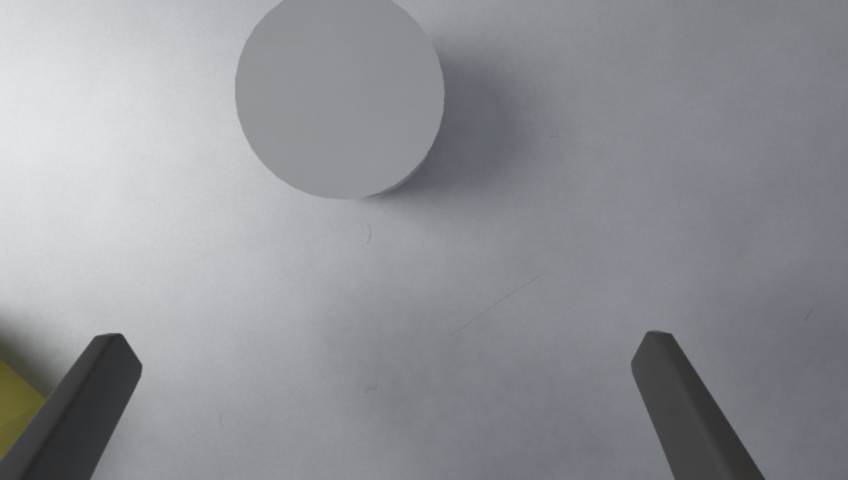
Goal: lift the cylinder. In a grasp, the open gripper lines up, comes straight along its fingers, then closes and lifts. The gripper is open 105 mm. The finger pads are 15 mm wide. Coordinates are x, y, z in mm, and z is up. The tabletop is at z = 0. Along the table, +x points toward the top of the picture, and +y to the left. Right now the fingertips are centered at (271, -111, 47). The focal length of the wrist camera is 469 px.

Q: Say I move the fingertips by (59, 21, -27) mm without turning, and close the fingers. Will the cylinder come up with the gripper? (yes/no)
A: yes

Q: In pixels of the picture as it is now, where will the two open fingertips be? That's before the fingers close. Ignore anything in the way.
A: (96, 82) and (516, 86)

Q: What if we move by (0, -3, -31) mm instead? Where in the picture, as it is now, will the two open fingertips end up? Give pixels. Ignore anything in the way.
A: (211, 312) and (596, 311)
